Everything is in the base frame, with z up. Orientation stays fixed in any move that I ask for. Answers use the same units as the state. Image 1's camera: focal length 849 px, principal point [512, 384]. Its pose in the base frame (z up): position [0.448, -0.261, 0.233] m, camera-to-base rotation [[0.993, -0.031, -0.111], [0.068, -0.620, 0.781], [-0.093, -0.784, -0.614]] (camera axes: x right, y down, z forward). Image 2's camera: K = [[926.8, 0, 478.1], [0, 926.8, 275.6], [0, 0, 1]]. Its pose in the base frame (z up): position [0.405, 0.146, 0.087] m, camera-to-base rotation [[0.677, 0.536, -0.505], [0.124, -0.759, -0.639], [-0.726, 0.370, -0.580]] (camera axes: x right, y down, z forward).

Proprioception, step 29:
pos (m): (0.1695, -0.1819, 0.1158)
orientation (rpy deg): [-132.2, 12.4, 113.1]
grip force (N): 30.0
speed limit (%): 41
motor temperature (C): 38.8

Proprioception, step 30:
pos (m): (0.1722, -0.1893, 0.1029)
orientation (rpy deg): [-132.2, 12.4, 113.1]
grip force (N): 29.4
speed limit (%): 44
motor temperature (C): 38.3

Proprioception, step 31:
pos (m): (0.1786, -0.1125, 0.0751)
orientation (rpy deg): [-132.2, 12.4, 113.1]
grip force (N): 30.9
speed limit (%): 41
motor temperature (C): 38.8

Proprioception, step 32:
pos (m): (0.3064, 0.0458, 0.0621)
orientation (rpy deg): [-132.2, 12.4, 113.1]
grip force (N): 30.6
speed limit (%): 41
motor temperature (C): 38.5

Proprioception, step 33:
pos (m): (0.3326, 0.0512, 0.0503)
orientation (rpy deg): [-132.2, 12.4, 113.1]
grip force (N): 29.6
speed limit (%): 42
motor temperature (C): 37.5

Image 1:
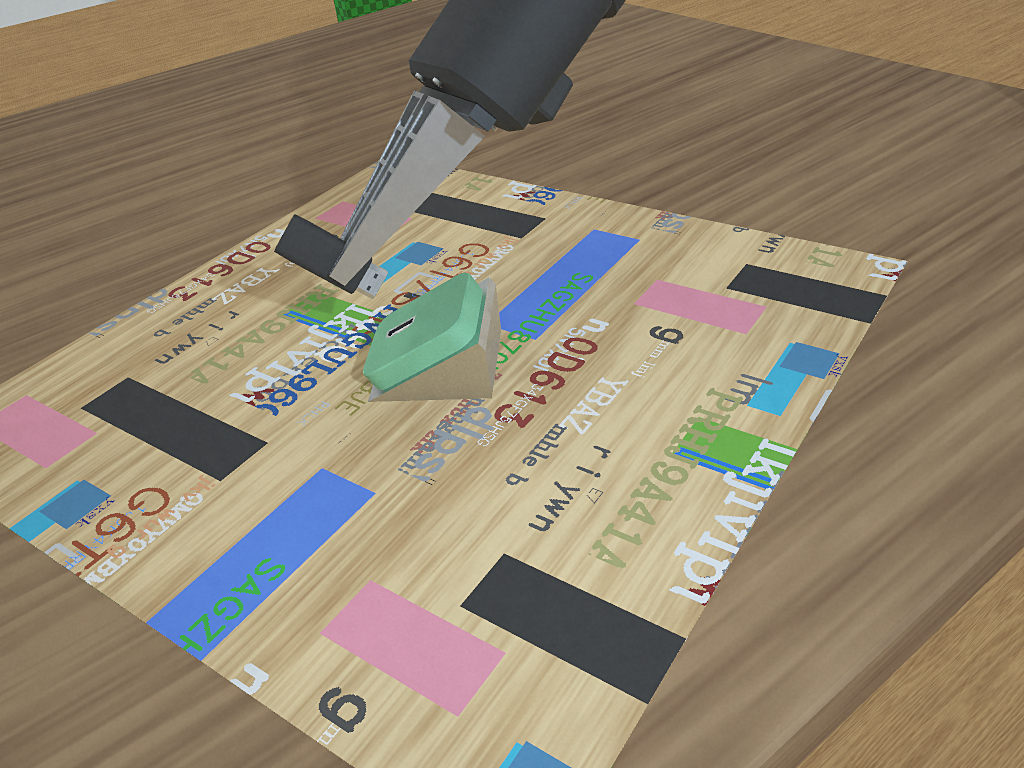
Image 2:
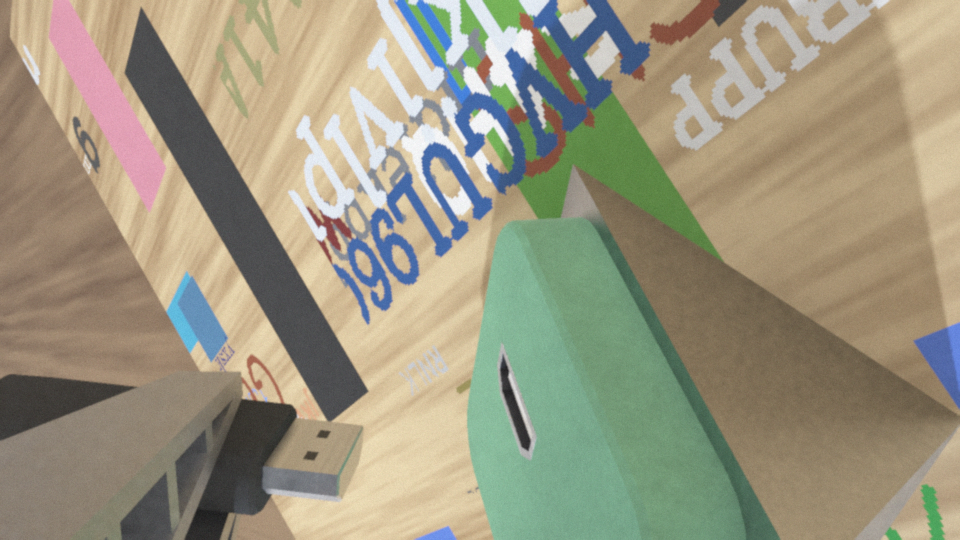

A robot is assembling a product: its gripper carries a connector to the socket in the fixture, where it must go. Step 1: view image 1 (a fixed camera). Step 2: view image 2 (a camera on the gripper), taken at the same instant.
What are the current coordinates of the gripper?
(0.3326, 0.0512, 0.0503)

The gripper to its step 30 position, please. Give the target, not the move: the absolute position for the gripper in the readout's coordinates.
(0.1722, -0.1893, 0.1029)

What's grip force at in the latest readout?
29.6 N
